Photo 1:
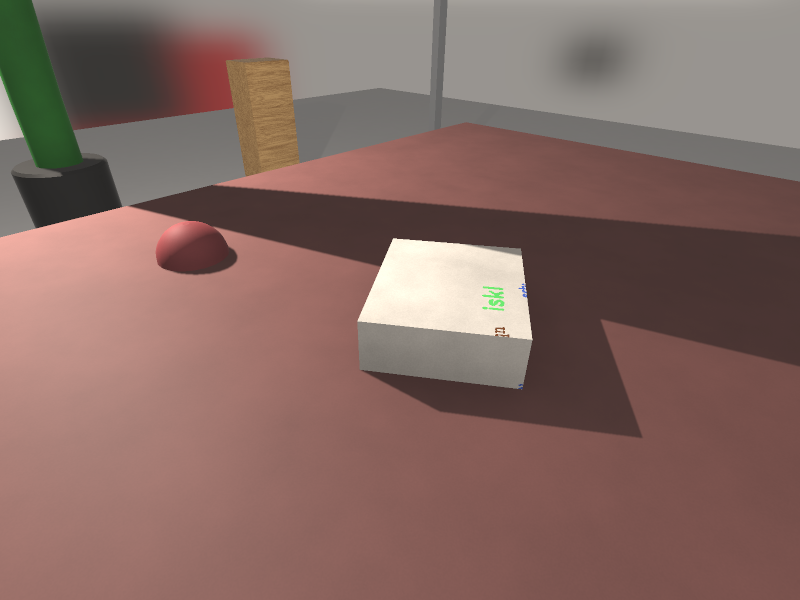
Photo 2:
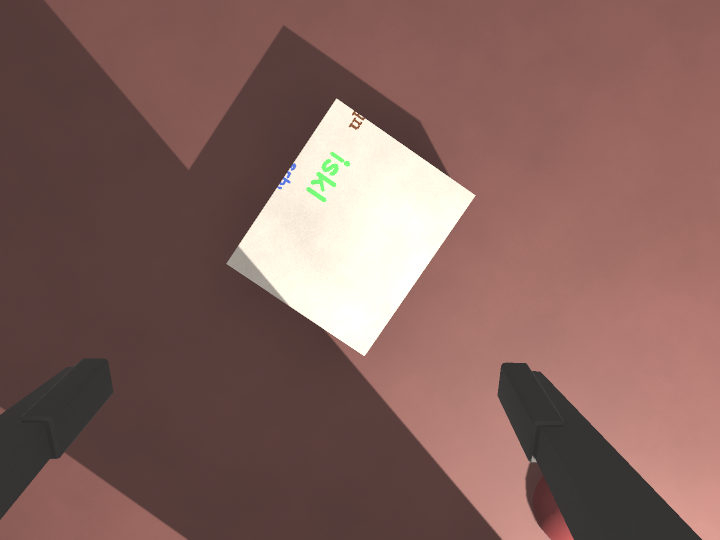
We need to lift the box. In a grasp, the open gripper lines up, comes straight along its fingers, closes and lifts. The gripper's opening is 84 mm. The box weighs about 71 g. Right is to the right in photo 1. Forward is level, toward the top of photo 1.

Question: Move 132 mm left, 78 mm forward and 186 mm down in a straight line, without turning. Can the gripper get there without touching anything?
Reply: No
